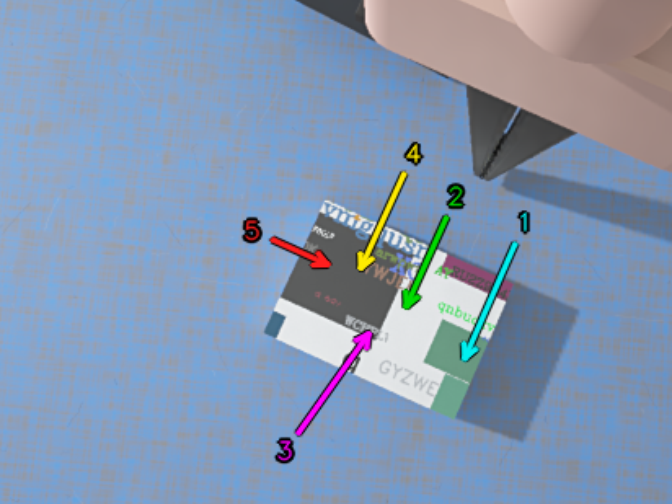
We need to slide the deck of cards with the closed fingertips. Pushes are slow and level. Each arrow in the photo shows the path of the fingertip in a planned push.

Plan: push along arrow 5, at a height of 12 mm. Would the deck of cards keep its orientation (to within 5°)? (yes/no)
yes
